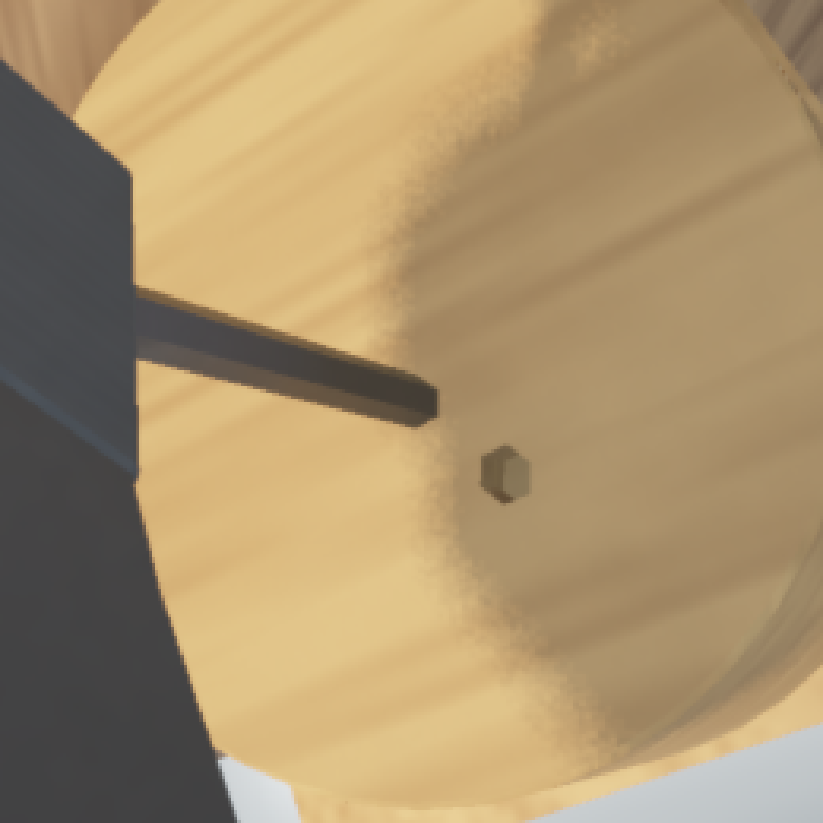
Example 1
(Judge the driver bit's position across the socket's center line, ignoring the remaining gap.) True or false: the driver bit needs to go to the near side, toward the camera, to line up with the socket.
True
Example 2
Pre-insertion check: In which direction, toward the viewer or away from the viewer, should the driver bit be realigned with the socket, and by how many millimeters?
Toward the viewer, 3.8 mm
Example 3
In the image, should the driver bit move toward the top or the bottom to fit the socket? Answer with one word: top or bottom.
bottom
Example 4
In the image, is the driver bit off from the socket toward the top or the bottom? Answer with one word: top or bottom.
top
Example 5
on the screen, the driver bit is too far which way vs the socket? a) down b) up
b
